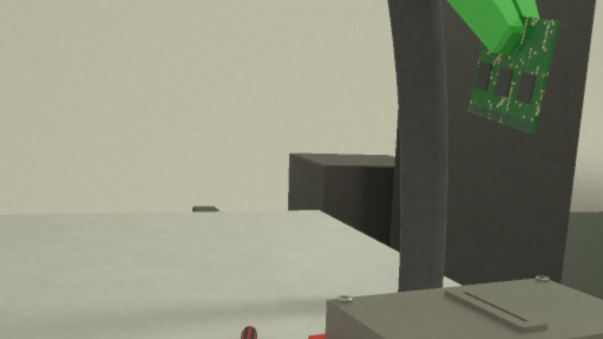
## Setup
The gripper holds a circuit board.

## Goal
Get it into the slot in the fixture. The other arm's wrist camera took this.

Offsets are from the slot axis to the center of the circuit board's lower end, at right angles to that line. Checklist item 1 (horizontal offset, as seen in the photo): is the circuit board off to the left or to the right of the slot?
Left
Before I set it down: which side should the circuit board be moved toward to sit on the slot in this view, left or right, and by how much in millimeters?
Right, 4.8 millimeters
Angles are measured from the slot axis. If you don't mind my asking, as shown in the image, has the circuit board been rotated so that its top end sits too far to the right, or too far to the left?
Its top end sits 7° too far to the right.
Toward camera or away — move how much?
5.7 mm toward the camera.
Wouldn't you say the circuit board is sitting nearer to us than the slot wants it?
No
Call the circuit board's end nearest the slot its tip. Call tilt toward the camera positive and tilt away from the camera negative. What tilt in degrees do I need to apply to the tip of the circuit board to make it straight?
+4°
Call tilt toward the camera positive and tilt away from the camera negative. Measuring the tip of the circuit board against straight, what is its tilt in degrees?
-4°
